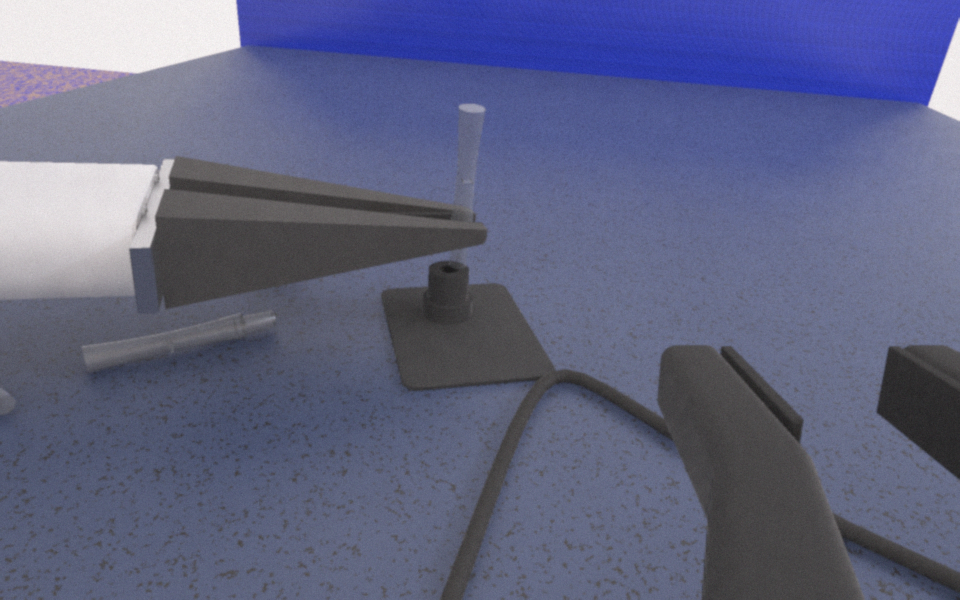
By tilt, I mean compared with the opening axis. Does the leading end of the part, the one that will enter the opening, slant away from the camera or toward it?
away
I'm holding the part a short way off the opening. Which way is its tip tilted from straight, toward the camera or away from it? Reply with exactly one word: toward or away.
away
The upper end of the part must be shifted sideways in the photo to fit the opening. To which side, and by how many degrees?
Left, 2°
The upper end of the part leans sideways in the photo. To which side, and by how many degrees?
Right, 2°
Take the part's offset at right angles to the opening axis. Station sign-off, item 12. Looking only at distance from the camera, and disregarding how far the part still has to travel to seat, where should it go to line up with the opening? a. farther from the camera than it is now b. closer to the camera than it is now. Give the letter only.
b
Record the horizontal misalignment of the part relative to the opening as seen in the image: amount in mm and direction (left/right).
3 mm right
